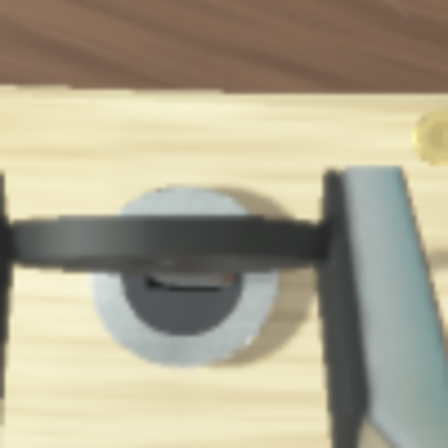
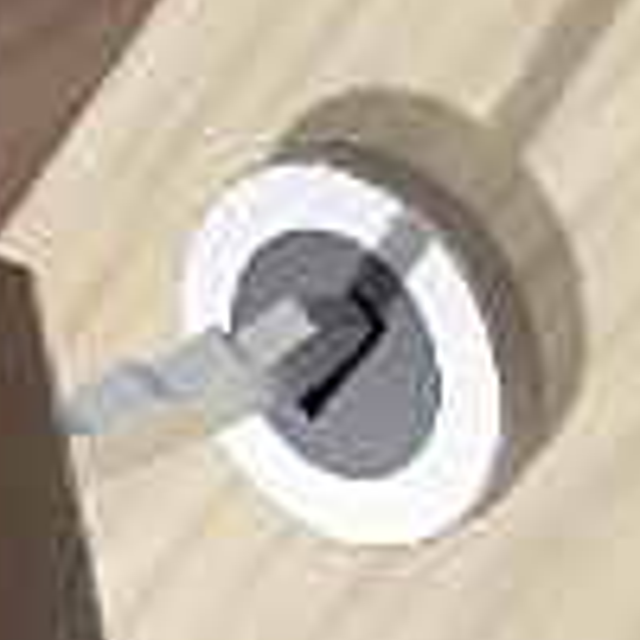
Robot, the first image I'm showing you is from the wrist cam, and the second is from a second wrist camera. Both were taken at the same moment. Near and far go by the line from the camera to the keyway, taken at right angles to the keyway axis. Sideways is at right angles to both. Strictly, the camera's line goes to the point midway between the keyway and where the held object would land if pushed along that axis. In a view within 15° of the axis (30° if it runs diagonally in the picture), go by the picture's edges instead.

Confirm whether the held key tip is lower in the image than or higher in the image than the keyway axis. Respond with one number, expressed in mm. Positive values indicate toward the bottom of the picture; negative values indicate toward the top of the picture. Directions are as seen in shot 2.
-1.0
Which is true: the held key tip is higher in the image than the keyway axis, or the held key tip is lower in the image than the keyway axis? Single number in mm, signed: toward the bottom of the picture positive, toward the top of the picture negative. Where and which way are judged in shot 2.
-1.0
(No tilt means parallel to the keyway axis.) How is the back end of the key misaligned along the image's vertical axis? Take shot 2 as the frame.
Tilted up
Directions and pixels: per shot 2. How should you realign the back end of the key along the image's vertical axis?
Tilt it down
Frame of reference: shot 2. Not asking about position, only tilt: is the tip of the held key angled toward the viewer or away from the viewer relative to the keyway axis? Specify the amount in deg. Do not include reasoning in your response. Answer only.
Toward, 5°
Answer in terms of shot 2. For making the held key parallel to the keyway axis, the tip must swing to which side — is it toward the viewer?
No
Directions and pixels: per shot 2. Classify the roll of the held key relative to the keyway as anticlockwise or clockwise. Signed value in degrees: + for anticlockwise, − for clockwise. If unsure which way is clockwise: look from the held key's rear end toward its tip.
2
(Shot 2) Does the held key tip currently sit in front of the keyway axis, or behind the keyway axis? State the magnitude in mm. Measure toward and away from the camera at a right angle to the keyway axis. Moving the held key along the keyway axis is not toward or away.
In front, 2.4 mm
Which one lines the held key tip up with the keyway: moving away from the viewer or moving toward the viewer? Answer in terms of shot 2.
Away
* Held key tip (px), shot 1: [205, 276]
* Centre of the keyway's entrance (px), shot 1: [183, 277]
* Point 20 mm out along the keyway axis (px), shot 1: [178, 281]
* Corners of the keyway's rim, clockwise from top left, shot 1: [145, 263], [221, 265], [220, 291], [144, 289]
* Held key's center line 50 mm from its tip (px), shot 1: [157, 243]
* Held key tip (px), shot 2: [350, 322]
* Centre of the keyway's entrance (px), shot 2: [332, 353]
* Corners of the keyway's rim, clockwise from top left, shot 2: [353, 283], [390, 326], [312, 422], [276, 379]
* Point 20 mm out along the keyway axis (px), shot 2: [107, 465]
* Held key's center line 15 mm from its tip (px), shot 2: [162, 399]
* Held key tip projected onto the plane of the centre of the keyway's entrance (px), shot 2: [353, 321]
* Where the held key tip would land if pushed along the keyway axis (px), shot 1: [205, 276]
